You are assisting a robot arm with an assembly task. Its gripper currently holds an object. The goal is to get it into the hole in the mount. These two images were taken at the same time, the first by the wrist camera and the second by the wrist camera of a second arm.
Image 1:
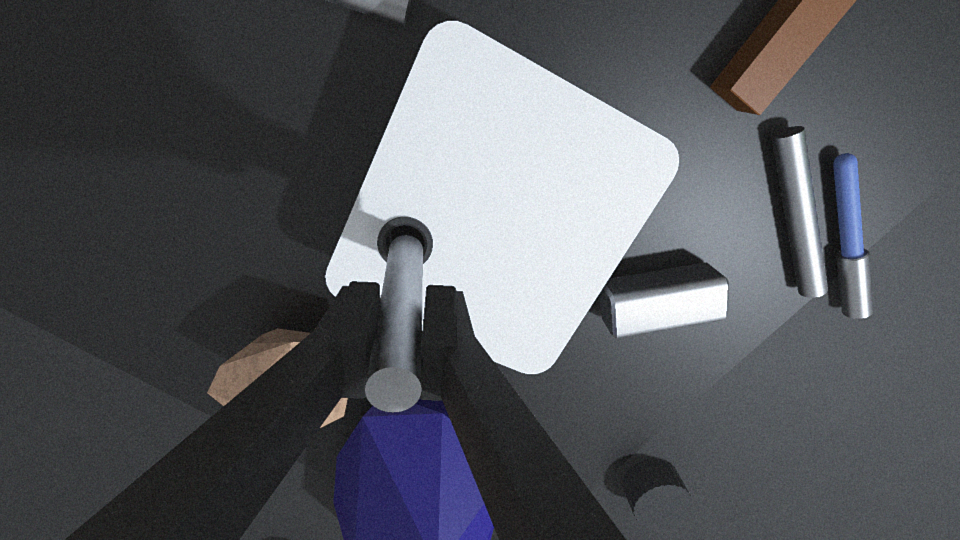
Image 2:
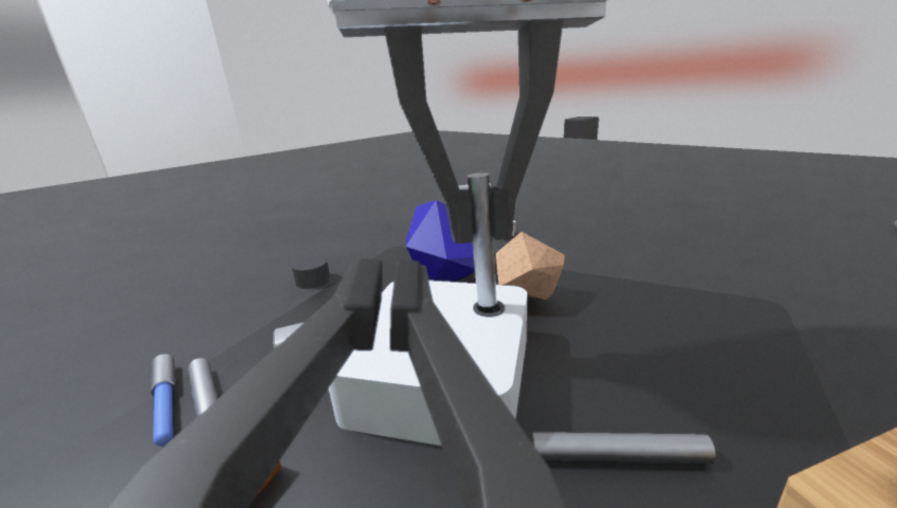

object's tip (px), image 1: (406, 250)
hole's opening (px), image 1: (405, 244)
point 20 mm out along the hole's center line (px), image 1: (399, 271)
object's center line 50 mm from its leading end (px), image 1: (397, 346)
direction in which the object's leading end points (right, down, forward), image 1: [-0.10, -0.42, 0.90]
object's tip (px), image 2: (487, 301)
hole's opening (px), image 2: (488, 306)
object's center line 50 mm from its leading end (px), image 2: (480, 205)
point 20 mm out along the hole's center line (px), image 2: (487, 270)
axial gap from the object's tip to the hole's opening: 2 mm
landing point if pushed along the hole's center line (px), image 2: (487, 305)
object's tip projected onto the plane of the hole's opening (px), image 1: (406, 248)

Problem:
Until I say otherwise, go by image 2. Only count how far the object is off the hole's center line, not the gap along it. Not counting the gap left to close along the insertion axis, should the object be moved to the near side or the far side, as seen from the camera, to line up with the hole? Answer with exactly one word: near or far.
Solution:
near

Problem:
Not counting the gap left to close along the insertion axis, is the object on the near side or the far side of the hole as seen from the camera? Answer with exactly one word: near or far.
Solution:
far

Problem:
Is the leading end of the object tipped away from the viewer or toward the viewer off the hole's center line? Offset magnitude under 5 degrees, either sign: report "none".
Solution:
none

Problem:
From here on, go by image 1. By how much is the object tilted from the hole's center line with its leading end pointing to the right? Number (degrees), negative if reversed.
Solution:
-2.3
